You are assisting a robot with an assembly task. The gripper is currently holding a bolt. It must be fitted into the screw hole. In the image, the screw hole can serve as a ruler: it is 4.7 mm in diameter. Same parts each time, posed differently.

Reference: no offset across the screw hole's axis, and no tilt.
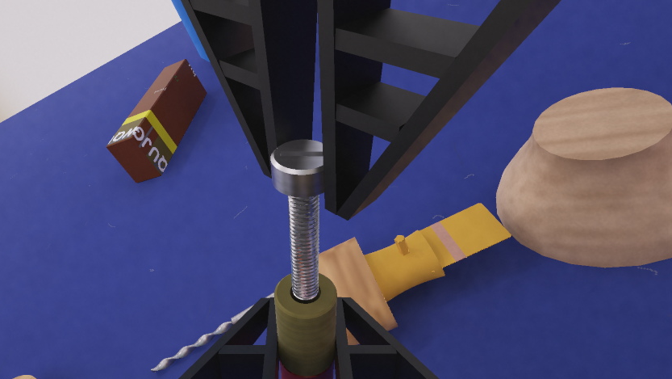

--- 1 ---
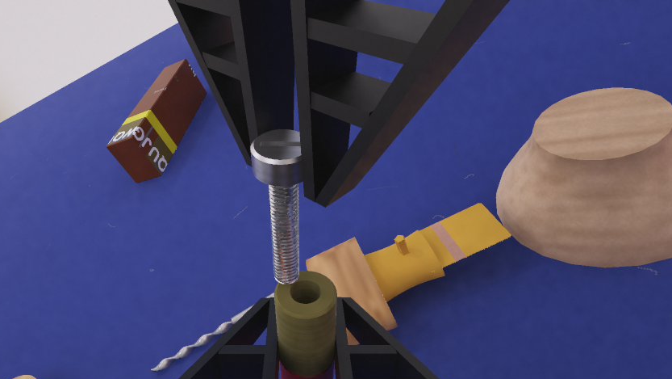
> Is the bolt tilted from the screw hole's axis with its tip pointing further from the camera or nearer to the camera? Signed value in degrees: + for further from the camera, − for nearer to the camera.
2
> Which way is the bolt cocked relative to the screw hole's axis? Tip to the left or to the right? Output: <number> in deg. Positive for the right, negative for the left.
-1
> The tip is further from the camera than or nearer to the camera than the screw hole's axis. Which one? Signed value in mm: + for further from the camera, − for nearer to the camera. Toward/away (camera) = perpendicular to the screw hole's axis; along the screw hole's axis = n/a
3.0
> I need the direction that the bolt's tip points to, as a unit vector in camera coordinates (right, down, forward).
[0.03, 0.75, 0.66]

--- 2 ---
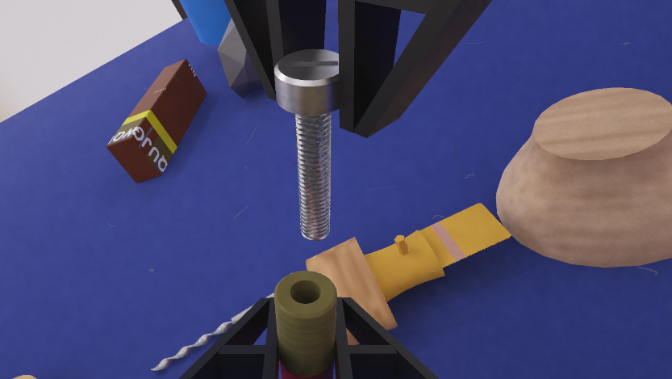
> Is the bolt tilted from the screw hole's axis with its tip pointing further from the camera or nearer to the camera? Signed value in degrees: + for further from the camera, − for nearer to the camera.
5
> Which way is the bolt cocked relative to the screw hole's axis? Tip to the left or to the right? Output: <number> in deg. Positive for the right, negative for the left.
1
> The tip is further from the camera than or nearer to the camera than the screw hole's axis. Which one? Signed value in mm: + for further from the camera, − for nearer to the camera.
0.8
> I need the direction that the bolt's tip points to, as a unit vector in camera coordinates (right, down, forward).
[0.06, 0.72, 0.70]

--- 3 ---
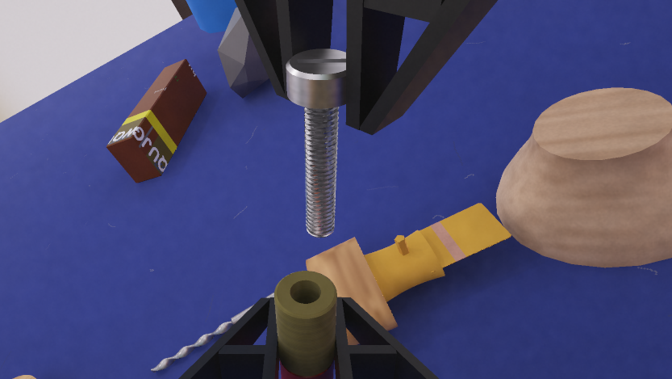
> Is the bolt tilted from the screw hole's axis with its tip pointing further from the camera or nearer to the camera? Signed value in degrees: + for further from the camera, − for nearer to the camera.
2
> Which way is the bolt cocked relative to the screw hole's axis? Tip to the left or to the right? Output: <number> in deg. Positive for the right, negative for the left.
0
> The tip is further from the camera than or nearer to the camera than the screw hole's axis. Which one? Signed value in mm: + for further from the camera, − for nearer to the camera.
2.2
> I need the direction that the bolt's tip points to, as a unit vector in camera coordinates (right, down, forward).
[0.04, 0.75, 0.66]

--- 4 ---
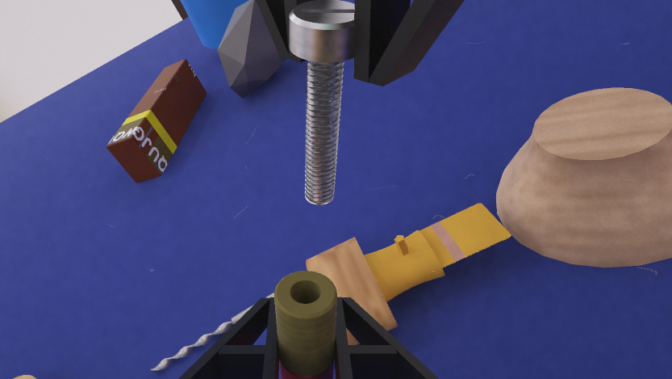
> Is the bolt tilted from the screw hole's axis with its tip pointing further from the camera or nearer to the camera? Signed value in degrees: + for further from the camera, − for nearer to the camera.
4
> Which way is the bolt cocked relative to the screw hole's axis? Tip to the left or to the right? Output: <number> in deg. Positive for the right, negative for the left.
-2
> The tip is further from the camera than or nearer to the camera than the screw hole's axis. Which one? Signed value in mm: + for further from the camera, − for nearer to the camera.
3.1
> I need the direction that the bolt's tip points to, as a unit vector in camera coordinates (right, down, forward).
[0.02, 0.73, 0.68]

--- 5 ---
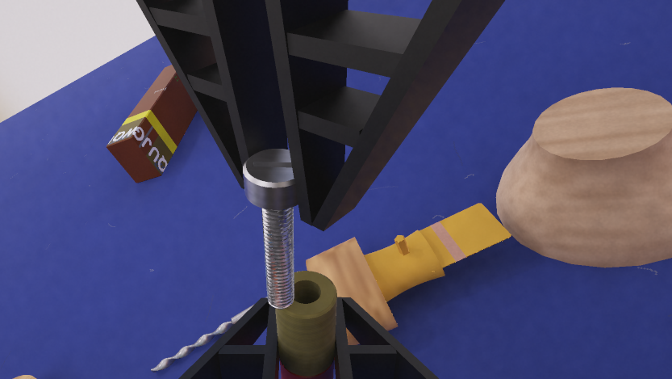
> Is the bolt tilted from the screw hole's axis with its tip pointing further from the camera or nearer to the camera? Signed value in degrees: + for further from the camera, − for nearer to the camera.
2
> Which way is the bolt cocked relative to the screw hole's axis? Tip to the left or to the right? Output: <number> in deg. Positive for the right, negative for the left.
-1
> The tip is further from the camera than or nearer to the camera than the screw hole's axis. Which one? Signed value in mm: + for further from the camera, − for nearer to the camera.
-1.4
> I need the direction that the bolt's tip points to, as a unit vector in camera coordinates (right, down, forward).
[0.01, 0.76, 0.65]

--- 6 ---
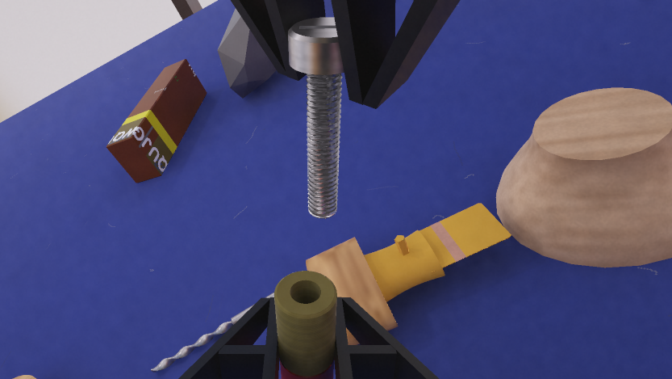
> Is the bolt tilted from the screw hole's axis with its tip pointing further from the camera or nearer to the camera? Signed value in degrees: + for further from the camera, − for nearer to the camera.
0
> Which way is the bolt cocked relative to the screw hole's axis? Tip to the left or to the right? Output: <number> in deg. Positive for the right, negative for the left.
0
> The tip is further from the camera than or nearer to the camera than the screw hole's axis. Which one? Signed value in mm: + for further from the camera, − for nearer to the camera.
2.5
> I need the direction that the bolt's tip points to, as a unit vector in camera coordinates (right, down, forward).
[0.04, 0.77, 0.63]
